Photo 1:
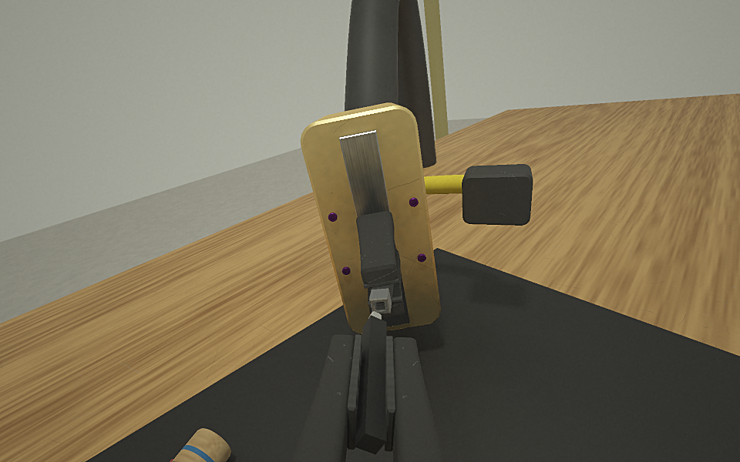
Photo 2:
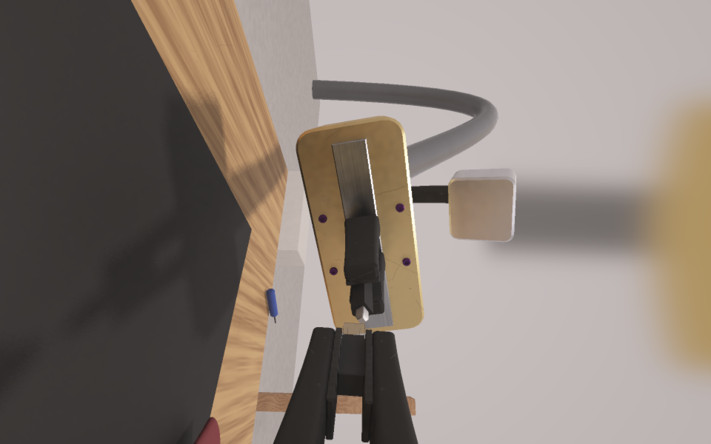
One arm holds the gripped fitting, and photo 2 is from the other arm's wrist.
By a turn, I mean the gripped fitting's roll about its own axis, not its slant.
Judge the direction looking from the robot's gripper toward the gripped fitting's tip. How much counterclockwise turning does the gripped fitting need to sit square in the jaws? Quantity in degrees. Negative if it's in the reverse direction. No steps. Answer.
25.6
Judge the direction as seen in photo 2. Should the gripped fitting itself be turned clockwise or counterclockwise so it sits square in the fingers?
Clockwise
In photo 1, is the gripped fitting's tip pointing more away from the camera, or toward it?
Away
